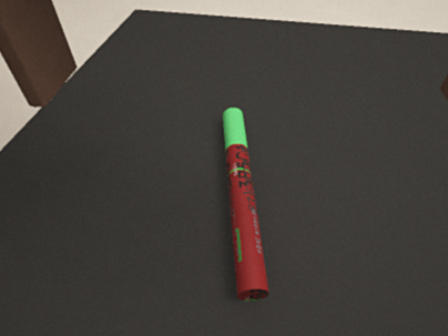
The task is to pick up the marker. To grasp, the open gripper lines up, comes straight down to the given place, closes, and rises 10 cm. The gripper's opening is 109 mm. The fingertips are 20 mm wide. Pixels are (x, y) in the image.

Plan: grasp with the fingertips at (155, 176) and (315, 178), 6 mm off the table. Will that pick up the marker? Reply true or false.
true
